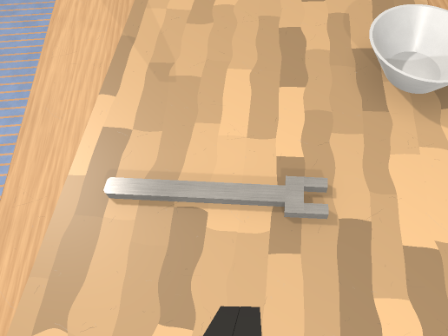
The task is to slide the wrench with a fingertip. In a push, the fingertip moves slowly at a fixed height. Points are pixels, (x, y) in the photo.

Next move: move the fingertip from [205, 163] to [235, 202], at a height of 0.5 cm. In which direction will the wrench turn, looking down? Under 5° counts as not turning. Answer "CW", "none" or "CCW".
none
